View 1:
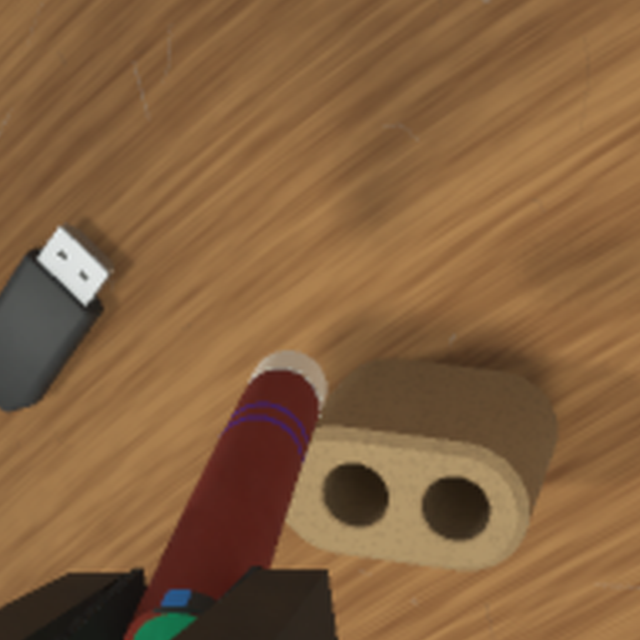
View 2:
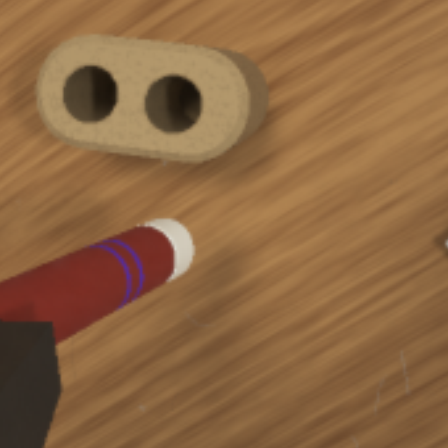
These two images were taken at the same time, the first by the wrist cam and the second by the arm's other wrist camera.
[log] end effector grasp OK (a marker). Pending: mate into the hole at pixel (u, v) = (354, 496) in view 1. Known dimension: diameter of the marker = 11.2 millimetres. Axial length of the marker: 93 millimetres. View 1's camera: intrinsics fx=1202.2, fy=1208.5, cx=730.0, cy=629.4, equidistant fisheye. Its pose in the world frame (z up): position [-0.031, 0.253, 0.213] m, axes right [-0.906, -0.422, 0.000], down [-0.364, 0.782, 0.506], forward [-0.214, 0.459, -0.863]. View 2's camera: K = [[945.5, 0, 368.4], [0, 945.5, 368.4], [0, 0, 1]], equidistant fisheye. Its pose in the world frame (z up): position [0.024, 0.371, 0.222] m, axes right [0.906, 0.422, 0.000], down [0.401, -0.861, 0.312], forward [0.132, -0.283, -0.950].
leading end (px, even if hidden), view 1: (289, 385)
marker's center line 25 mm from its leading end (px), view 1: (262, 449)
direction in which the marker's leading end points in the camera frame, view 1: [-0.19, -0.50, 0.84]
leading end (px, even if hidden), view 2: (167, 247)
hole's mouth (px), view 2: (172, 104)
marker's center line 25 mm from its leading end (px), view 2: (106, 276)
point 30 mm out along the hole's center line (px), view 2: (136, 112)
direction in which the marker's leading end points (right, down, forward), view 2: [0.19, -0.30, 0.93]
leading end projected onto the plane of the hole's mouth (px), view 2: (184, 230)
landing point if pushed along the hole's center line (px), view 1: (325, 349)
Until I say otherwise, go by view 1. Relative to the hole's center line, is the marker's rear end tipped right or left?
right
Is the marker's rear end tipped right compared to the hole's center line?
yes
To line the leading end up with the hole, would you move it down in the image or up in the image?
down
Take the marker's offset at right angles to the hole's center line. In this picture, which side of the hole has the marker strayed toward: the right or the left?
It has strayed toward the left.
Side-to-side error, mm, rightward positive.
-1.6 mm
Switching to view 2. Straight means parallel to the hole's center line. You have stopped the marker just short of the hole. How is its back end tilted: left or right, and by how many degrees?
Left, 11°
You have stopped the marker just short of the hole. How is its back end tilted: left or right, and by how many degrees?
Left, 11°
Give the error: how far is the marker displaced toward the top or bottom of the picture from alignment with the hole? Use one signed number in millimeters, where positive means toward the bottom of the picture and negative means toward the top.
+25.4 mm
